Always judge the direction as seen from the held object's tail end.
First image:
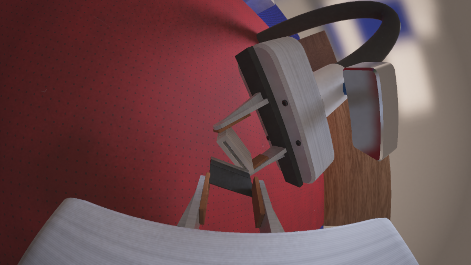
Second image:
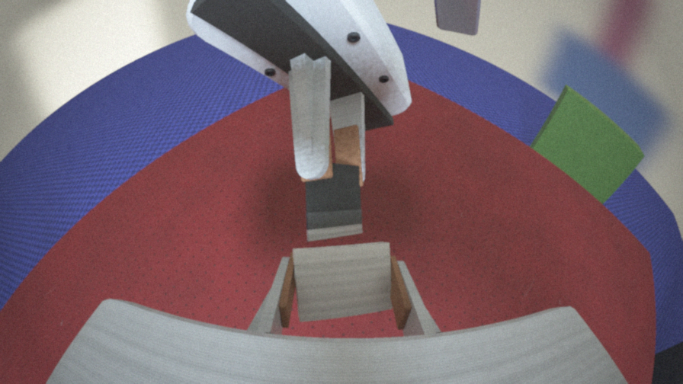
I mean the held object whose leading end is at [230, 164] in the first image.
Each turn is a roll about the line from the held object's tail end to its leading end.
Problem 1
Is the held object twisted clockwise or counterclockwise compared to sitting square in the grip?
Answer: clockwise
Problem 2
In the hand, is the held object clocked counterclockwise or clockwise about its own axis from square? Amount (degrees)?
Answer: clockwise, 19°
